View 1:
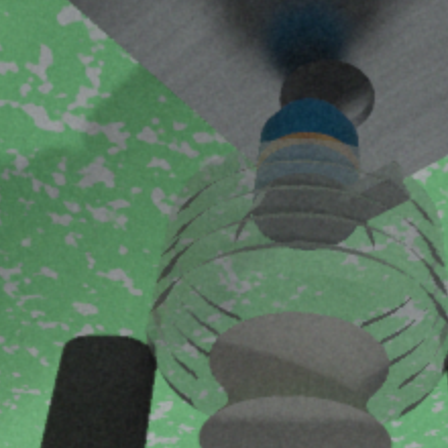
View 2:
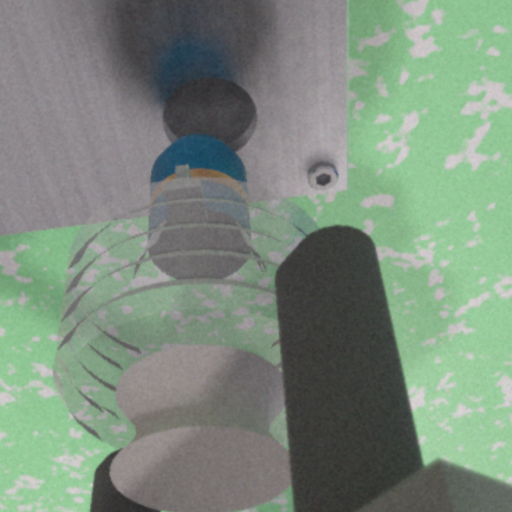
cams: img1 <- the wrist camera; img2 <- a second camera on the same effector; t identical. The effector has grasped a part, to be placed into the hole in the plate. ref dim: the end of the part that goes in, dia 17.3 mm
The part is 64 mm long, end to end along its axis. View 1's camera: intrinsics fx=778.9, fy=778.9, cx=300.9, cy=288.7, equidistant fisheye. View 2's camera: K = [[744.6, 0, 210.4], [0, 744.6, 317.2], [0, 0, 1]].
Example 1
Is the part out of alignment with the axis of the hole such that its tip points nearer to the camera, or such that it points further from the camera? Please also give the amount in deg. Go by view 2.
Nearer, 2°
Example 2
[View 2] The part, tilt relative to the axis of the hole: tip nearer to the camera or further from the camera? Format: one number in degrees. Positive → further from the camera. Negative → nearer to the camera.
-2
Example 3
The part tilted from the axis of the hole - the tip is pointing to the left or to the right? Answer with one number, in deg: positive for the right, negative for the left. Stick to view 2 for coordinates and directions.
1
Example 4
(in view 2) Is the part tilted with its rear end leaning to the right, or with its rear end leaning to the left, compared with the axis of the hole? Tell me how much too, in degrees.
Left, 1°
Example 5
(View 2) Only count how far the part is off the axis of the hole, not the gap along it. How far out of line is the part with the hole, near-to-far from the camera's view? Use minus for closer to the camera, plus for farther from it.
+2.3 mm
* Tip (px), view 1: (310, 126)
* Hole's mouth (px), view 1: (327, 99)
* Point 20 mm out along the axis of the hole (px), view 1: (330, 168)
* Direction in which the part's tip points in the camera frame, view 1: [0.04, -0.77, 0.64]
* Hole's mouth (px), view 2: (209, 120)
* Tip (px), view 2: (198, 161)
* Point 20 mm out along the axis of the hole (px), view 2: (214, 186)
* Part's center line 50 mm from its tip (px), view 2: (202, 386)
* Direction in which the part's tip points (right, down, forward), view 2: [-0.02, -0.77, 0.63]
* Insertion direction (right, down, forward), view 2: [-0.04, -0.75, 0.66]
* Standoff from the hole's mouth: 9.6 mm
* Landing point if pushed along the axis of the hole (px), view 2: (196, 131)
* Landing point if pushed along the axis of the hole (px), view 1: (309, 95)
